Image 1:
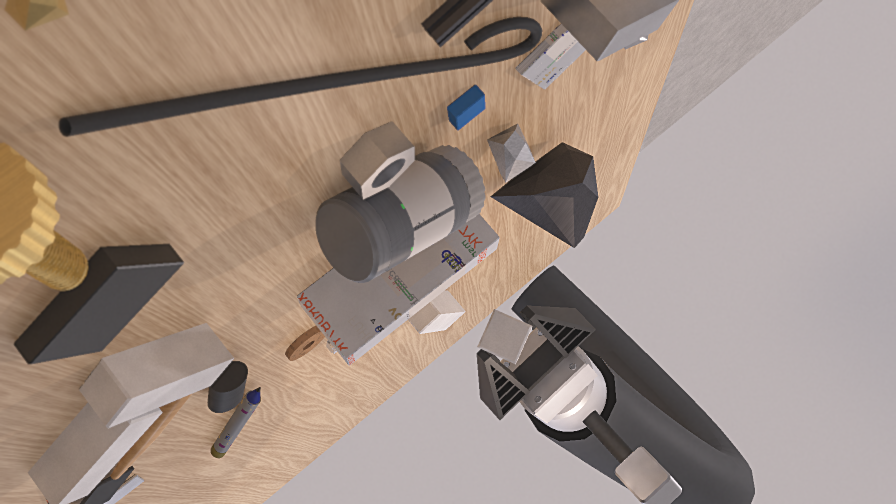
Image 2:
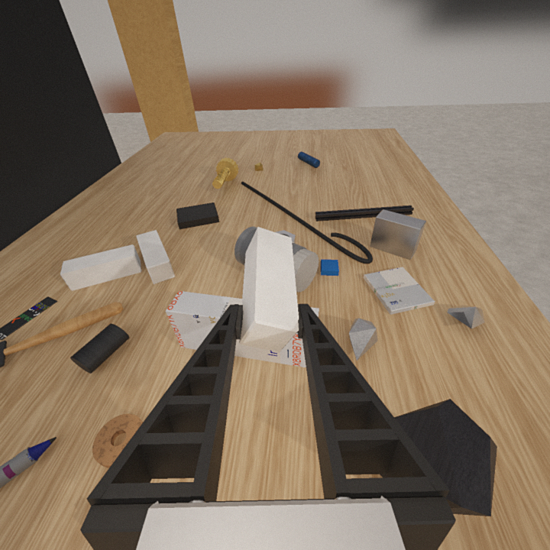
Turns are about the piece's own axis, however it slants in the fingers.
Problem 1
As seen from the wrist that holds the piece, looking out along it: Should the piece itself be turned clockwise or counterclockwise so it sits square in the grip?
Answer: Counterclockwise
